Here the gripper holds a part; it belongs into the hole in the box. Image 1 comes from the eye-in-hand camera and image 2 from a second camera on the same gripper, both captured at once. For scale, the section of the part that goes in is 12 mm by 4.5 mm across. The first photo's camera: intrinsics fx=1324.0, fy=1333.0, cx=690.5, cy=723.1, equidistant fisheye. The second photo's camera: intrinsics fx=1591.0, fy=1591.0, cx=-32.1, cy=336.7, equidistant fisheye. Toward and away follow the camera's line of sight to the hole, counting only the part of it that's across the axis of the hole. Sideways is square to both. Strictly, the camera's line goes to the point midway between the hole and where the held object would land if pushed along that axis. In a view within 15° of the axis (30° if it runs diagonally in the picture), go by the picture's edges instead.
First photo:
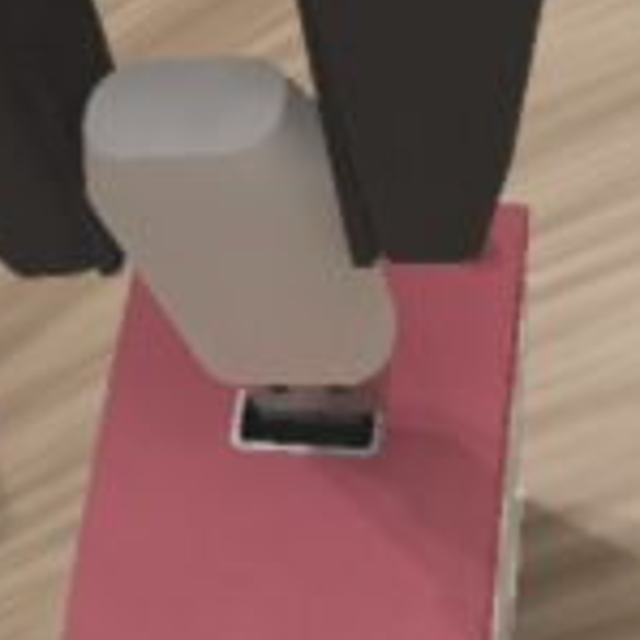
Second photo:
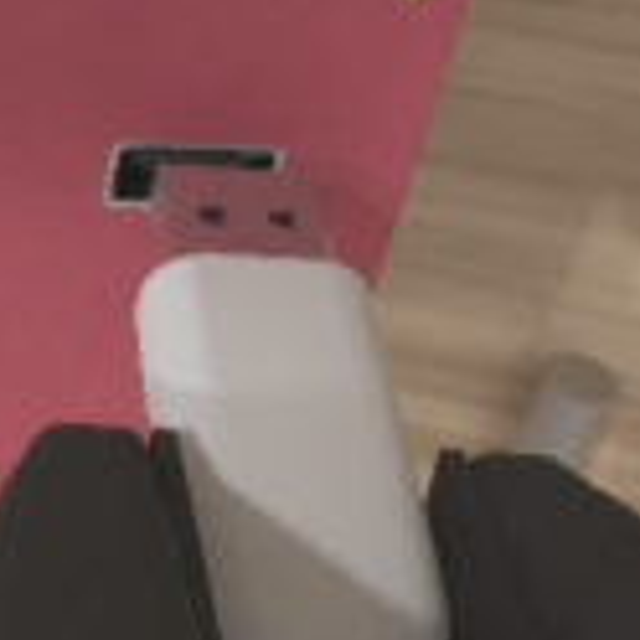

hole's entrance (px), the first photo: (307, 419)
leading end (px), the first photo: (324, 389)
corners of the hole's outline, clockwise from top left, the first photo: (245, 390), (378, 398), (371, 450), (236, 442)
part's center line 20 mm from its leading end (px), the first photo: (275, 292)
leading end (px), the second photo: (230, 189)
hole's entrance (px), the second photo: (193, 176)
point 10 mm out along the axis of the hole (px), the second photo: (221, 259)
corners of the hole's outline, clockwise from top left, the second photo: (119, 146), (278, 152), (264, 205), (108, 201)
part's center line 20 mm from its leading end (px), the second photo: (269, 386)
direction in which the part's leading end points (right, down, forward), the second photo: [-0.02, -0.72, 0.69]
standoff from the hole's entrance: 3.5 mm
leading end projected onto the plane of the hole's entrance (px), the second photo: (220, 161)
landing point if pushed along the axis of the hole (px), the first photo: (329, 405)
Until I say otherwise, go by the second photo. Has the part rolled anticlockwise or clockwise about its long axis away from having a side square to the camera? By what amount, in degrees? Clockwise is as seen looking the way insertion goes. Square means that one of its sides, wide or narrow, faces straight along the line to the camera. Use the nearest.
20.3° clockwise
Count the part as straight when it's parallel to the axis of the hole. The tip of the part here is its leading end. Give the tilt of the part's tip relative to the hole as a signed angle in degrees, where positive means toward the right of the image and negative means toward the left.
+5.2°
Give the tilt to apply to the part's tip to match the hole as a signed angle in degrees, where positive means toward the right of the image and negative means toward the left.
-5.2°
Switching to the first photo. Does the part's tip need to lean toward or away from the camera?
It needs to lean toward the camera.
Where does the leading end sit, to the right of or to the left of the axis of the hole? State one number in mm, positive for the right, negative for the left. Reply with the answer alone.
2.3
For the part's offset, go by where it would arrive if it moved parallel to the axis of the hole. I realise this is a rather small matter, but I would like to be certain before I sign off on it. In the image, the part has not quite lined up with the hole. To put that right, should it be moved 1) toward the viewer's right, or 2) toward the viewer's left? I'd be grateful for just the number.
2
